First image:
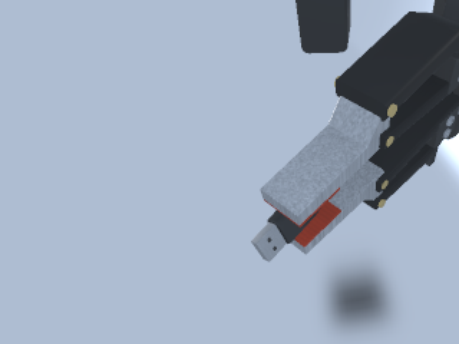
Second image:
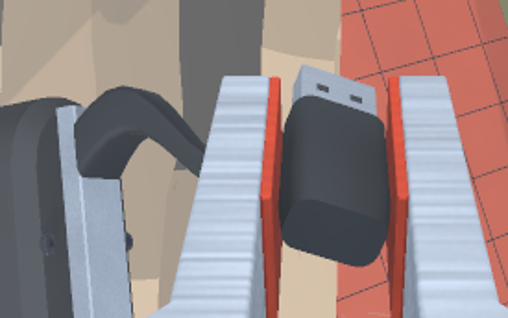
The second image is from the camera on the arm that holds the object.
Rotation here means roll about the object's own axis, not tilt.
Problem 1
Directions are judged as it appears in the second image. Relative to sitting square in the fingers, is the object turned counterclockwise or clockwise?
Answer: clockwise
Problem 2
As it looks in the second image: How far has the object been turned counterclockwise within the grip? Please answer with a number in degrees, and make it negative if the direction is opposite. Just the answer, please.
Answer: -21
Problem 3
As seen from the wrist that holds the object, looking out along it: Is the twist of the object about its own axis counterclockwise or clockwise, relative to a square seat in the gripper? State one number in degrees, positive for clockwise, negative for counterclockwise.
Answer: +21
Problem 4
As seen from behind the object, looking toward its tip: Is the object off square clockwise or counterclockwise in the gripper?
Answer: clockwise
